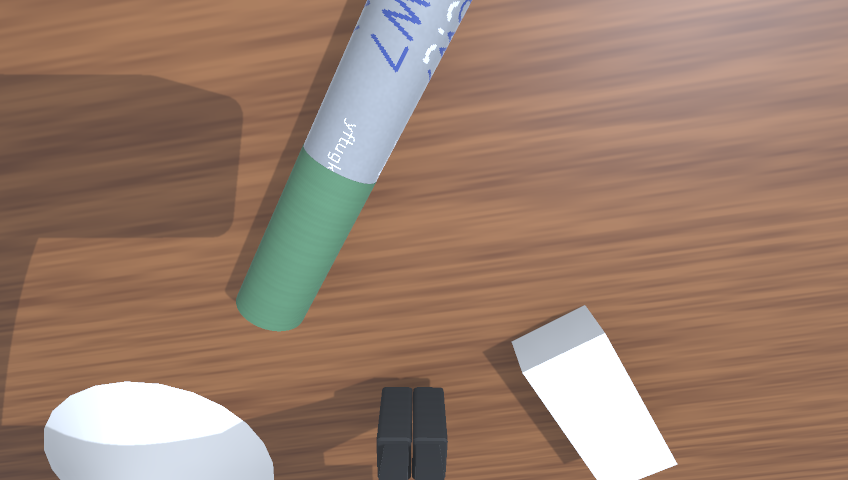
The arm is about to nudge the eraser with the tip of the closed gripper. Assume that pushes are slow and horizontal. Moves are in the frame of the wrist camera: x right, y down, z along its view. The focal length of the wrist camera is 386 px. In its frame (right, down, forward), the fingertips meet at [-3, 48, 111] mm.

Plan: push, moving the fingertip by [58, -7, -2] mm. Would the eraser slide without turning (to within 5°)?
No.

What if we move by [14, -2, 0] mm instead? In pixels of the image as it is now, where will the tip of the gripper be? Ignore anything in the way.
[460, 399]

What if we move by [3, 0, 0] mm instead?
[422, 406]
